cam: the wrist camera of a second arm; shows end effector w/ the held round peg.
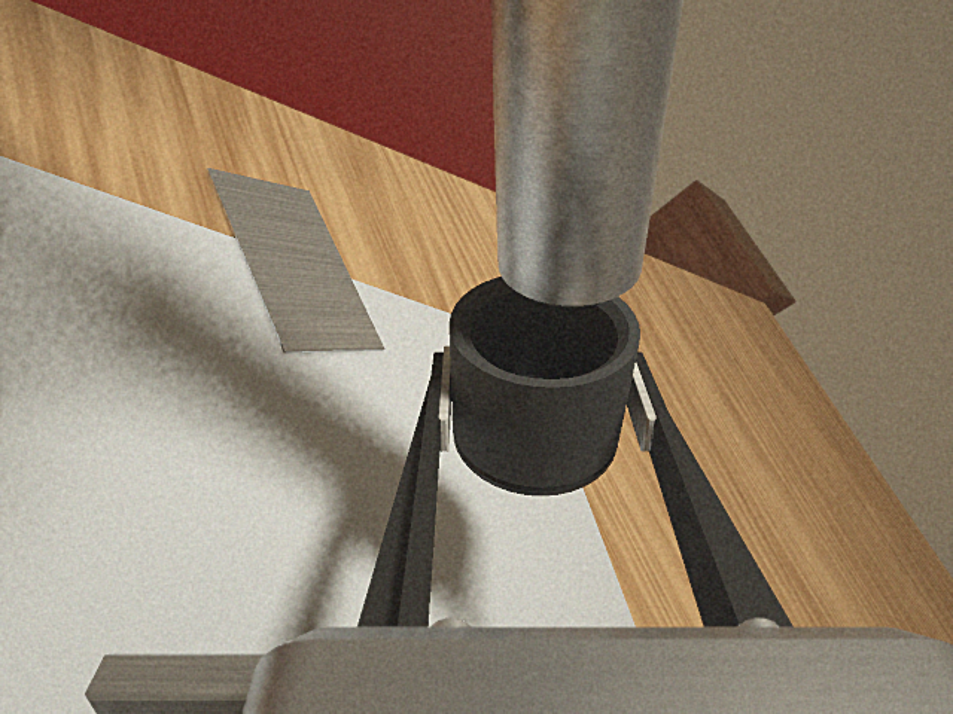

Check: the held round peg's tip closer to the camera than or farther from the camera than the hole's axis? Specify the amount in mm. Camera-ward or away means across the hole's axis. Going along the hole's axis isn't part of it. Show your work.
Tip at (568, 270), hole at (543, 323)
Gap along the axis ≈ 10.8 mm
Pushed straight in, it lands at (563, 313)
Its miss has a component of 11.2 px farther from the camera
Scale that way ≈ 2.8 px/mm
Offset = 11.2 / 2.8 = 4.0 mm
=> Farther, 4.0 mm
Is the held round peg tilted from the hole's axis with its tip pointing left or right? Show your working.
Tip at (568, 270)
30 mm back along its center line: (577, 125)
If it were straight, that would be at (584, 122)
The difference has a component of 6.7 px left
At about 5.85 px/mm, that's 6.7 / 5.85 = 1.1 mm
Its back end leans asin(1.1 / 30) = 2° that way, so its tip points right
=> Right
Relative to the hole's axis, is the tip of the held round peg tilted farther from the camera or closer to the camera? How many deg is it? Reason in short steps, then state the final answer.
If it were straight, the held round peg would be seen about 58° from end-on
It's seen about 55° from end-on
Its back end leans 58 - 55 = 3° closer to the camera, so its tip points farther from the camera
=> Farther, 3 degrees
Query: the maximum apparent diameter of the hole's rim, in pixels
150 px
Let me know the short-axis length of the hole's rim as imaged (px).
90 px
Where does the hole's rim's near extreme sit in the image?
(538, 371)
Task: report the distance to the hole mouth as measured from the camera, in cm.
13.6 cm
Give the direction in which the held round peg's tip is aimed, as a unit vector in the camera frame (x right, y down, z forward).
[0.04, 0.74, 0.67]
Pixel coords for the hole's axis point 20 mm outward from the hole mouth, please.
(551, 238)
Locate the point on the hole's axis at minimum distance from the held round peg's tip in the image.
(547, 279)
